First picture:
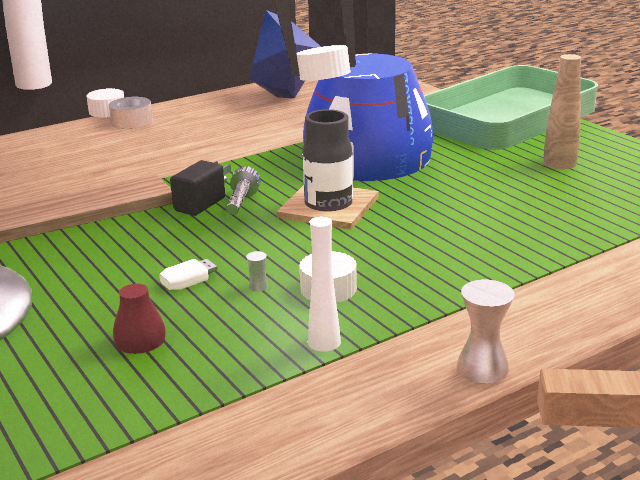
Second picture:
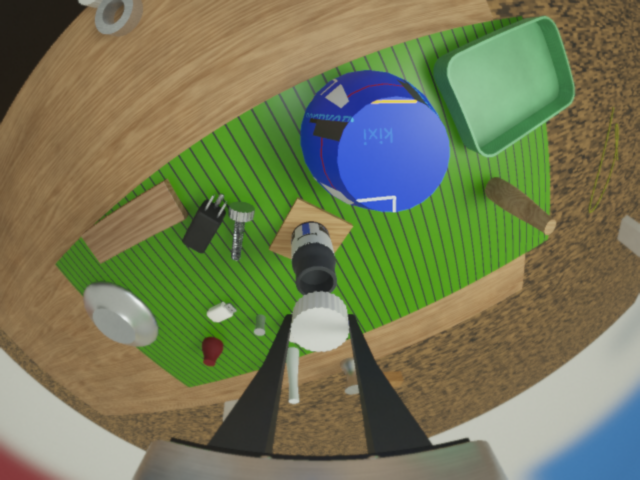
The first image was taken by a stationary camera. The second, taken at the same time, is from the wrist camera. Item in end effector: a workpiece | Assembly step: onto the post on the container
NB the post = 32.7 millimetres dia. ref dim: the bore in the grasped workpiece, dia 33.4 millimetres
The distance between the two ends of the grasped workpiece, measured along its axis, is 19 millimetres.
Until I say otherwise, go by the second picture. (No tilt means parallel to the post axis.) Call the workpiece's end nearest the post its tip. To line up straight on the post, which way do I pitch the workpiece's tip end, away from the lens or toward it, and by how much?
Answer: Toward the lens, 10°
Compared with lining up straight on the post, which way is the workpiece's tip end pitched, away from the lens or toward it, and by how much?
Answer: Away from the lens, 10°
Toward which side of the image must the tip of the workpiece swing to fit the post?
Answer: Left
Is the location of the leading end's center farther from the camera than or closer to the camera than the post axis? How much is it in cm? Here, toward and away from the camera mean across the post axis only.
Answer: farther, 0.10 cm
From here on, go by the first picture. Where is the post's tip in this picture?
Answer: [326, 116]
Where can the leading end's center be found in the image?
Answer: [325, 75]
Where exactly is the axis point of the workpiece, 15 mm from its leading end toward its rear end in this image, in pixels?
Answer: [322, 54]
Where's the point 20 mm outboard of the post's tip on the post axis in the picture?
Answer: [326, 90]
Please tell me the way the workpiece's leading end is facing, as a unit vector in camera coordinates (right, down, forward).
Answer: [0.14, 0.94, 0.32]
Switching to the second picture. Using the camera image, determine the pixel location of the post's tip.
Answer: [316, 283]
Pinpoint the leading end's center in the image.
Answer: [319, 313]
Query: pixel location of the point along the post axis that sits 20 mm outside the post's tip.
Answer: [319, 301]
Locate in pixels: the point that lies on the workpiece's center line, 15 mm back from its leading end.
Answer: [319, 327]
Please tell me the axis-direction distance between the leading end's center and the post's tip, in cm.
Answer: 3.20 cm
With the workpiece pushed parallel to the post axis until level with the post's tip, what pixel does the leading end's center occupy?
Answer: [316, 284]
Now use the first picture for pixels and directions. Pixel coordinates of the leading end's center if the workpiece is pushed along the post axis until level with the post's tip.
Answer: [326, 116]
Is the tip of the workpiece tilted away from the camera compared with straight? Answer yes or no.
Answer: no
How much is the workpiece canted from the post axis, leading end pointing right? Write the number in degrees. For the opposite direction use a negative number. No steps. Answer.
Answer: 7
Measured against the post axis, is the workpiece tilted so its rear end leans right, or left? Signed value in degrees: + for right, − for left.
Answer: -7
